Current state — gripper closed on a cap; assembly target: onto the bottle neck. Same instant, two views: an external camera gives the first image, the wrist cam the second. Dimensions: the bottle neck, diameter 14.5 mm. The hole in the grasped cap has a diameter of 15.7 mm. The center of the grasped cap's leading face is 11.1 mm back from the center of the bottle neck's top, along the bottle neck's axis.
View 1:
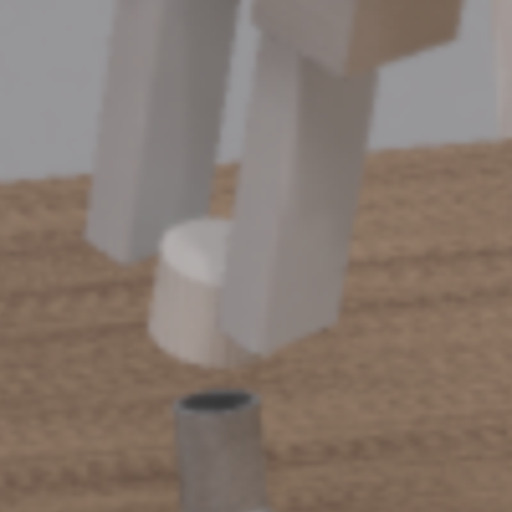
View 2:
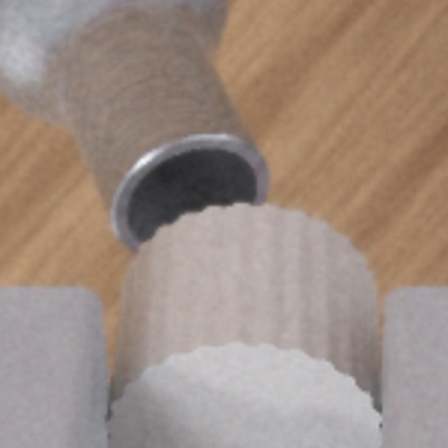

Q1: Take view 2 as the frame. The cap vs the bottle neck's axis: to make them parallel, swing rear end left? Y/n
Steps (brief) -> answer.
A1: Leading end at [249, 300]
10 mm back along its center line: [246, 388]
If it were straight, that would be at [291, 386]
The difference has a component of 40.5 px left
At about 12.69 px/mm, that's 40.5 / 12.69 = 3.2 mm
Its rear end leans asin(3.2 / 10) = 19° that way, so its leading end points right
Answer: No

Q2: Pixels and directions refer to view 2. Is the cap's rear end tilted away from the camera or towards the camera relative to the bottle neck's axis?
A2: Towards

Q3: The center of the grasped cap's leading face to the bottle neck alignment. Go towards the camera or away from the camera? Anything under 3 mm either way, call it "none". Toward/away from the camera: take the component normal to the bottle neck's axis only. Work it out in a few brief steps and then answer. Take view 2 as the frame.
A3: View 2: leading end at [249, 300], bottle neck at [192, 201]
View 1: leading end at [213, 332], bottle neck at [216, 401]
Let g be the gap along the axis, d the offset away from view 2's camera, and s the offset to the right in view 2
s ≈ 0.7 mm
In view 2 it looks 9.5 mm out along the axis: 0.71 g + 0.7 d = 9.5
In view 1 it looks 11.3 mm out along the axis: 0.96 g + 0.24 d + 0.15 s = 11.3
Solving: g = 11.1 mm, d = 2.3 mm
Answer: none

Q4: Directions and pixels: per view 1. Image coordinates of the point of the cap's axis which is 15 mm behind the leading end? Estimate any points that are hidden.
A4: [225, 255]

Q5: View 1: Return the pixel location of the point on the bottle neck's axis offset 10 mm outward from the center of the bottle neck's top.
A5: [211, 343]

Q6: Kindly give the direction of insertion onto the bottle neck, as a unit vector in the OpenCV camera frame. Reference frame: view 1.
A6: [0.05, 0.98, 0.21]

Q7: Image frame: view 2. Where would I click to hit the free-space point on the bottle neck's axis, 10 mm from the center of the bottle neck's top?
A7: [229, 279]

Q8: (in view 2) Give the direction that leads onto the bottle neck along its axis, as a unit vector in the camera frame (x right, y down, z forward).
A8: [-0.35, -0.64, 0.69]

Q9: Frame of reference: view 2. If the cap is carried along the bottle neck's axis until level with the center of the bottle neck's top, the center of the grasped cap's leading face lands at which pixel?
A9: [207, 214]

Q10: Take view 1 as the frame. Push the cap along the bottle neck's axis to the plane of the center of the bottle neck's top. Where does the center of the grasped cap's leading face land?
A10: [219, 396]

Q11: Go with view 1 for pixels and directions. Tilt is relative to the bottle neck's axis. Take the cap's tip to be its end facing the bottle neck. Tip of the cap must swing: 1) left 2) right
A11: 2

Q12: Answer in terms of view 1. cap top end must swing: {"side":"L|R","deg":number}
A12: {"side":"L","deg":11}

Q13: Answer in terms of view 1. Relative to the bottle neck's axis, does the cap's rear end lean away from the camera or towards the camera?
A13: Towards

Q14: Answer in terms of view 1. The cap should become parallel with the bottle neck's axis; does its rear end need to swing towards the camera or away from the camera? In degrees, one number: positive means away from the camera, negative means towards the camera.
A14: 17
